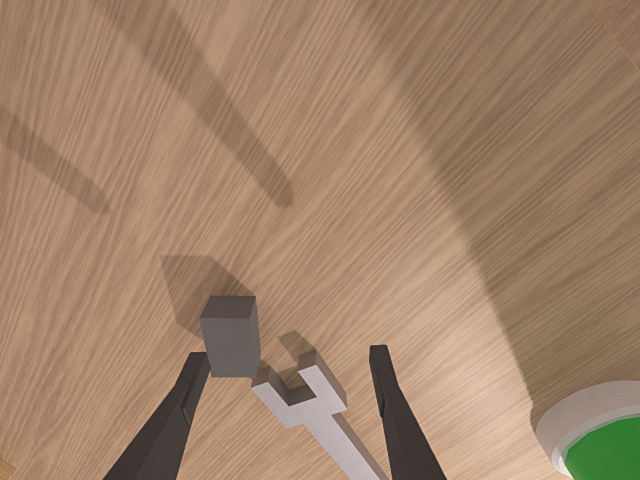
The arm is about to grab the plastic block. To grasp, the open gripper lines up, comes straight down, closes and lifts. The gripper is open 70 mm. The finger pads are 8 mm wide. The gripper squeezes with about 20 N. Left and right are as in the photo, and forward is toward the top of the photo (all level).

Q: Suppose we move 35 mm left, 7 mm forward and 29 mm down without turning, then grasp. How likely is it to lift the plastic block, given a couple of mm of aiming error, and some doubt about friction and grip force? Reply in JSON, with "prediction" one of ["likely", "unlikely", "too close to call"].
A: {"prediction": "too close to call"}
